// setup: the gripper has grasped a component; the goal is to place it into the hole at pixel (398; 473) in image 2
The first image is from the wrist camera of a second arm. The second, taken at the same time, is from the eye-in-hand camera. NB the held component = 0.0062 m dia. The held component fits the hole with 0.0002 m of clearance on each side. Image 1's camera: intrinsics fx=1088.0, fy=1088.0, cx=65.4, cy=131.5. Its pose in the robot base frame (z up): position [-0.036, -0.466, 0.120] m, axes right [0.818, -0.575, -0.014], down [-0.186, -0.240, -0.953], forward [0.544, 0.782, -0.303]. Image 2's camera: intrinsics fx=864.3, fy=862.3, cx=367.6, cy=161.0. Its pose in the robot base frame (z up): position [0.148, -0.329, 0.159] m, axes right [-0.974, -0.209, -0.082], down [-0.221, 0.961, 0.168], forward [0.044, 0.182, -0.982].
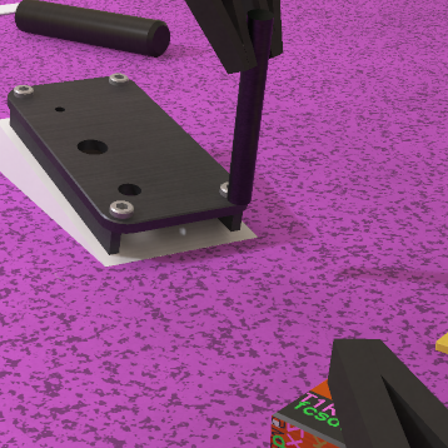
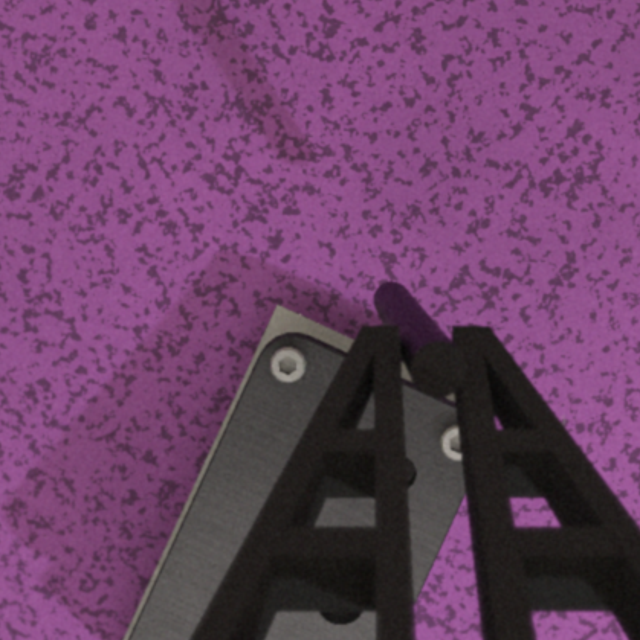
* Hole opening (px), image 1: (129,189)
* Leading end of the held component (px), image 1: (239,198)
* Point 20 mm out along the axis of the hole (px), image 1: (136,125)
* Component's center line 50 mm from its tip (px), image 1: (260,17)
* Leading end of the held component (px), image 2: (391,299)
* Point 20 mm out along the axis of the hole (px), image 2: (403,518)
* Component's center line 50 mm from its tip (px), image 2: (437,367)
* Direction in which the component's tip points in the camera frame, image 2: [-0.07, 0.01, 1.00]
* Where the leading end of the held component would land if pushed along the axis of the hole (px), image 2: (389,290)
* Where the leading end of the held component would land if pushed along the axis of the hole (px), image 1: (232,237)
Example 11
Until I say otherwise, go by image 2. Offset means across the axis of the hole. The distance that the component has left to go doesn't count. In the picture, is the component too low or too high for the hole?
It's too high in the picture.
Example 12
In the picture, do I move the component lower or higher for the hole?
Move it lower in the picture.
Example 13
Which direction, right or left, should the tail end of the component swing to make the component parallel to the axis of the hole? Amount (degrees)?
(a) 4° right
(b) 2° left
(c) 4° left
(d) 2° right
c
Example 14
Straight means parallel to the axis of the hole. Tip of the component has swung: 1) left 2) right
1
